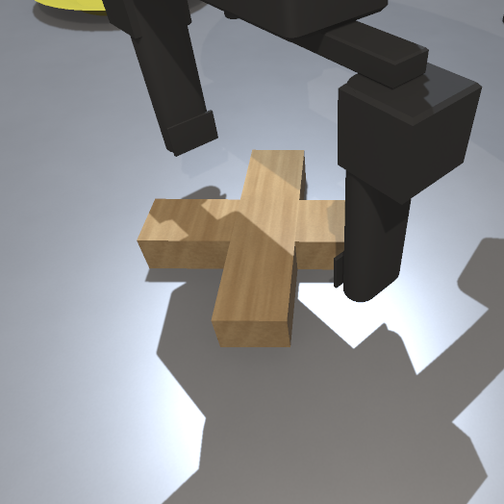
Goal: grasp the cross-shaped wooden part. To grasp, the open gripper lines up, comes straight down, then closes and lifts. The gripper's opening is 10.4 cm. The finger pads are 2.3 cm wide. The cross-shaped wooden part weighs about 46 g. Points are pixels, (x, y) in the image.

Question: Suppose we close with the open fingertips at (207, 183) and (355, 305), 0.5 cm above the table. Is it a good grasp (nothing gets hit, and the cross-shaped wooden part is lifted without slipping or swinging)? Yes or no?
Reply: Yes
